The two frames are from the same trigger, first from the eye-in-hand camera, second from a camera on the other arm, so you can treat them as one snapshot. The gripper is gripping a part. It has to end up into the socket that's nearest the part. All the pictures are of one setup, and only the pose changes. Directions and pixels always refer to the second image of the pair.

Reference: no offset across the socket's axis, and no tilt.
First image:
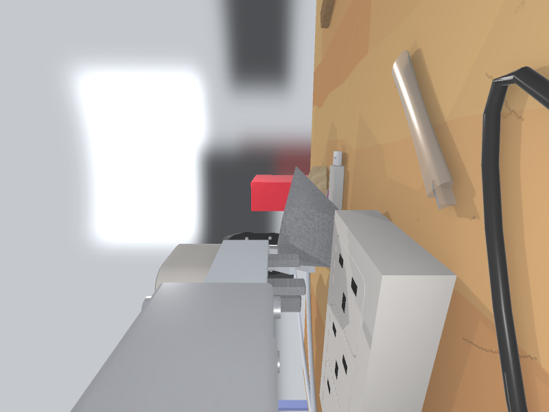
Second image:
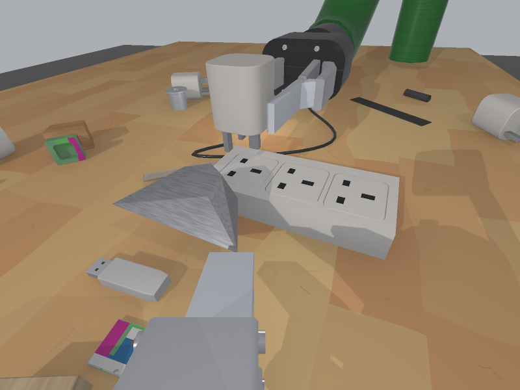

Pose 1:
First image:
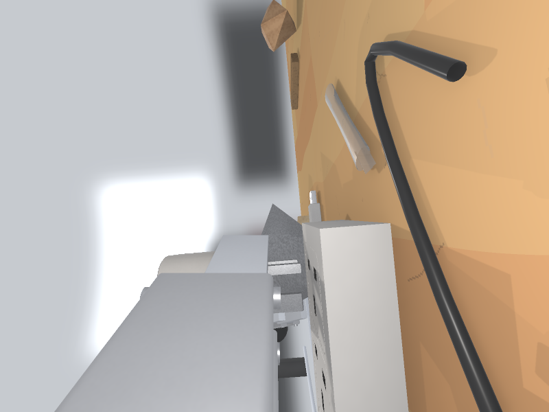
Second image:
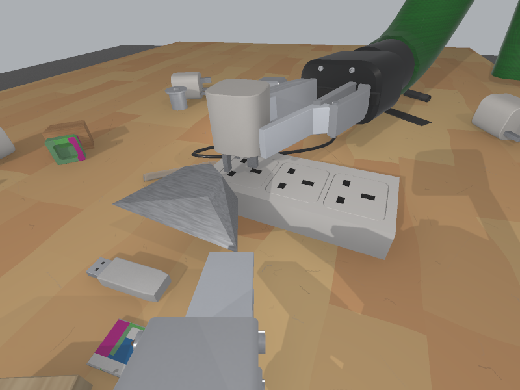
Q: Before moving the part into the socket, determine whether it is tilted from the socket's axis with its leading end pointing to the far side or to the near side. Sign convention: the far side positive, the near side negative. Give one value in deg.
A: 0.0

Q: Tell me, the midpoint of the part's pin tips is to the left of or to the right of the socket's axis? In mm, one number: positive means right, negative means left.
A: -2.7

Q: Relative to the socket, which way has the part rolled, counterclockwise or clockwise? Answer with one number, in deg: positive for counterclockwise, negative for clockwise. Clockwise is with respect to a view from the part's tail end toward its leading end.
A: 5.6

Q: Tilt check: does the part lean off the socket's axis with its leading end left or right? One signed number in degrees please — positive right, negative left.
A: 0.0

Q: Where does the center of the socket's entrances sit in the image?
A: (248, 169)

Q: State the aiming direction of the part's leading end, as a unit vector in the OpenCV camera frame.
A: [0.03, 0.78, 0.62]

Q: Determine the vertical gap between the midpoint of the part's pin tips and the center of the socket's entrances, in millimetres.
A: 5.2 mm

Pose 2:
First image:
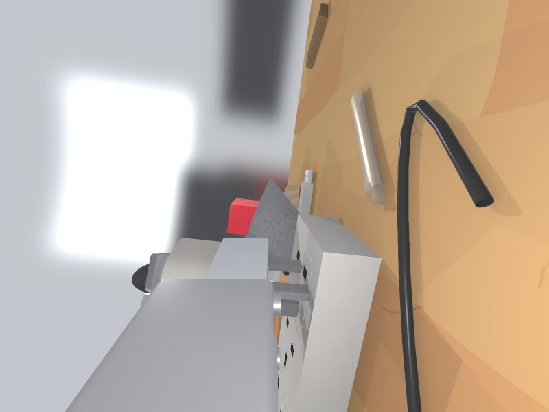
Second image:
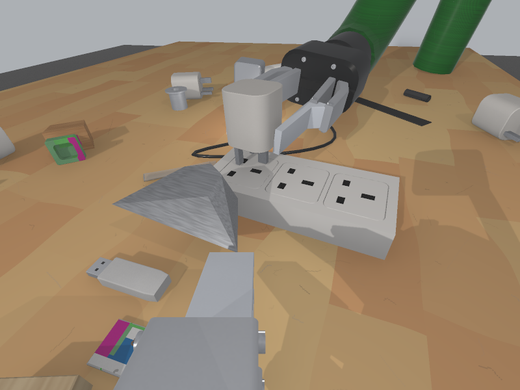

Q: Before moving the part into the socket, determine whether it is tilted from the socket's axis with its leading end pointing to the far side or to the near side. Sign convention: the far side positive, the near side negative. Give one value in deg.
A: -0.2

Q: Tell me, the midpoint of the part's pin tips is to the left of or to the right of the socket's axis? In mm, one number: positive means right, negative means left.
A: 7.2

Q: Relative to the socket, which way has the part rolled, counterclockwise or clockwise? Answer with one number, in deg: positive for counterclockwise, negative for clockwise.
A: -6.2

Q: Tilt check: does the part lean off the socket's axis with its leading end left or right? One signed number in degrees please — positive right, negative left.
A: 0.1

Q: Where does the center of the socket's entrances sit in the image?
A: (248, 169)

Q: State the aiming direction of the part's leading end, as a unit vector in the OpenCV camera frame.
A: [0.03, 0.78, 0.62]

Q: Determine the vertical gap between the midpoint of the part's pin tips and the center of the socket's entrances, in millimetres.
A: 1.1 mm

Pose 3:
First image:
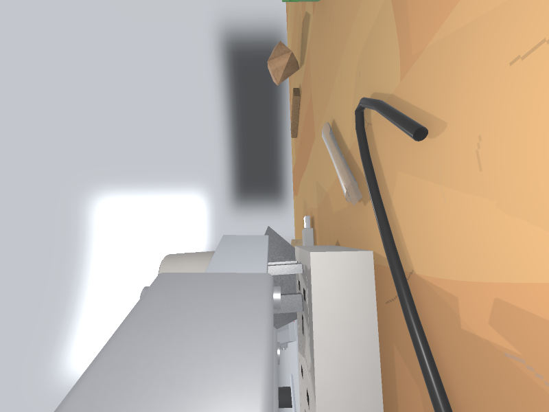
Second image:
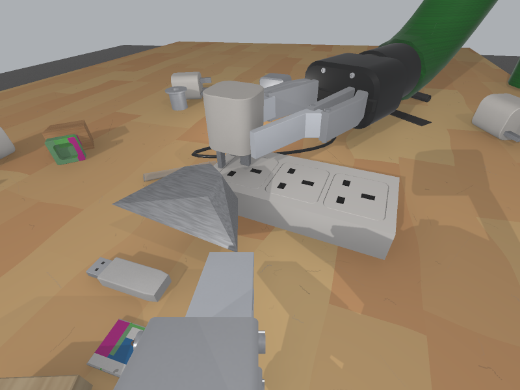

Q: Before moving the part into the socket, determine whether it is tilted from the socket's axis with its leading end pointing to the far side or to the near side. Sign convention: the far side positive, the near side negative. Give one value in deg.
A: 1.1

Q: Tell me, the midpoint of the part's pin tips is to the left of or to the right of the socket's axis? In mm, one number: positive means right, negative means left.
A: -8.1

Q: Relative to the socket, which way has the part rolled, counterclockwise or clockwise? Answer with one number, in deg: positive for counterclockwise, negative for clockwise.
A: 1.7

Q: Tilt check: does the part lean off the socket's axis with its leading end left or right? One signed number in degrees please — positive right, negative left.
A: -2.1

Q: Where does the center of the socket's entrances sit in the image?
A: (248, 169)

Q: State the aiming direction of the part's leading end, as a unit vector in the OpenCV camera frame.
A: [-0.01, 0.77, 0.63]

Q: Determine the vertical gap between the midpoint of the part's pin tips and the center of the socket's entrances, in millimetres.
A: 0.6 mm

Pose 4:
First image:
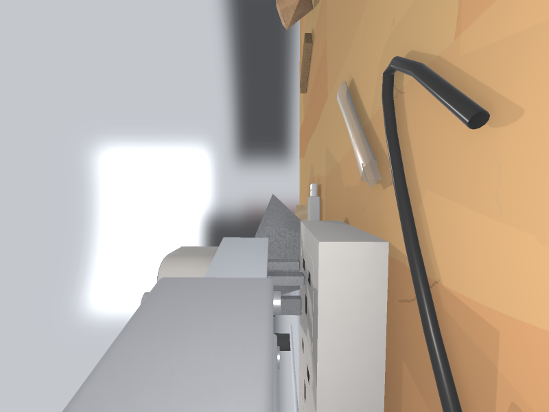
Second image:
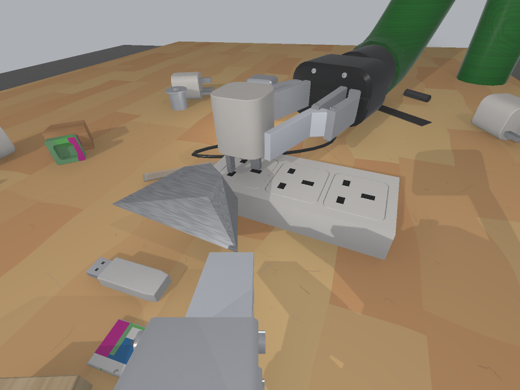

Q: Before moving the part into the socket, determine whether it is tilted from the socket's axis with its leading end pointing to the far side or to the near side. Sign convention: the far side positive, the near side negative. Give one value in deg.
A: 0.1

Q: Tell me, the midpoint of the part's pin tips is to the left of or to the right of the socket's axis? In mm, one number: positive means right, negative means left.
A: 0.2

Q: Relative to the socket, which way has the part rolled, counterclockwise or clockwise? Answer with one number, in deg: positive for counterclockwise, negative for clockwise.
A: 0.0

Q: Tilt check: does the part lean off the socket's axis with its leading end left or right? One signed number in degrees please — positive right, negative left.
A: 0.0

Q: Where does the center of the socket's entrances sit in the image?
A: (248, 169)

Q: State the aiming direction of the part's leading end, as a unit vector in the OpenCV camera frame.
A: [0.03, 0.78, 0.62]

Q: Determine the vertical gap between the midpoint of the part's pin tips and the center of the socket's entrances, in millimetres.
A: 2.3 mm

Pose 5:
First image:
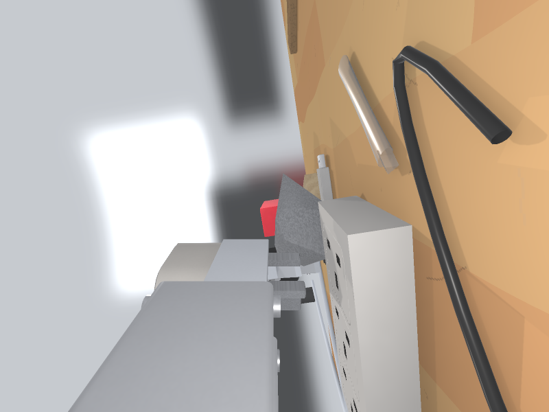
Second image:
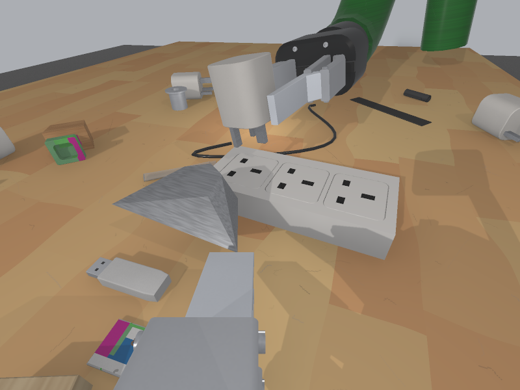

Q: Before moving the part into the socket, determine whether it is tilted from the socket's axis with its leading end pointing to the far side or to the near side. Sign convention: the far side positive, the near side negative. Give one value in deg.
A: -4.7

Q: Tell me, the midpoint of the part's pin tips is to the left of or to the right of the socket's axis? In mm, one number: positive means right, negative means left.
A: 7.5

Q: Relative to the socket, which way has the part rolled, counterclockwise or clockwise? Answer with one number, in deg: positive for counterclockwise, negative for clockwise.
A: -11.0

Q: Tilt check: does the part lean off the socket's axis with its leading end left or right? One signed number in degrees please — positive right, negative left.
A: 8.3

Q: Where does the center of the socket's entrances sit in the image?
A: (248, 169)

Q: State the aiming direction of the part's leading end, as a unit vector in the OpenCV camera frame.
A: [0.18, 0.81, 0.55]

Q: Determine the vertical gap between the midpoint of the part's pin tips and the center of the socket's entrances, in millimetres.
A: 19.6 mm
